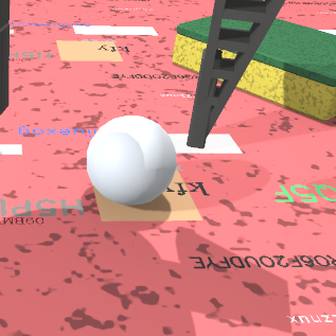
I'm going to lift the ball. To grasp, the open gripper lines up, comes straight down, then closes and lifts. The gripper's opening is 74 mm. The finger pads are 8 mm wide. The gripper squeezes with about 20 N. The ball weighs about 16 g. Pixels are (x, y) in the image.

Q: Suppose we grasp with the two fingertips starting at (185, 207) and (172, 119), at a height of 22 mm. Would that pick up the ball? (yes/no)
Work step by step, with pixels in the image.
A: Way in: clear.
The fingers overlap it by 8 mm from their tips.
They meet a corner or a slope.
That's too steep for friction to hold.
Answer: no
